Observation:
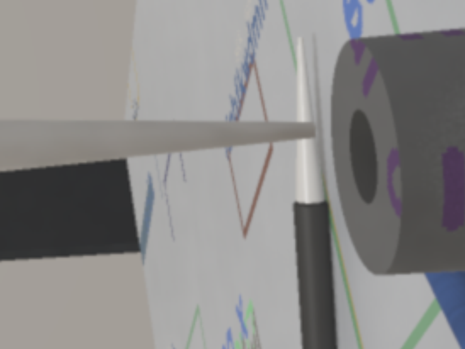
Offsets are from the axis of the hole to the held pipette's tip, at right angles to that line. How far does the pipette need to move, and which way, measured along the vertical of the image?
2.5 mm toward the bottom

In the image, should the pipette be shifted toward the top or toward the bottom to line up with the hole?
Toward the bottom

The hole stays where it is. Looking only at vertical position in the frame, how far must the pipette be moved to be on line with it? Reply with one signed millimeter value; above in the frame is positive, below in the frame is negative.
-2.5 mm

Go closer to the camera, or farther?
Closer.

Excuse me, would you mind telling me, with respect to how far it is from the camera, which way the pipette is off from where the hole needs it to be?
Too far from the camera

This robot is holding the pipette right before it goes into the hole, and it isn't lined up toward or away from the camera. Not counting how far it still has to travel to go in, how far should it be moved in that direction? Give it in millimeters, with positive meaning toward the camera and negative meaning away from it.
+8.2 mm

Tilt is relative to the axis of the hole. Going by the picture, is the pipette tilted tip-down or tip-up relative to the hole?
tip-down
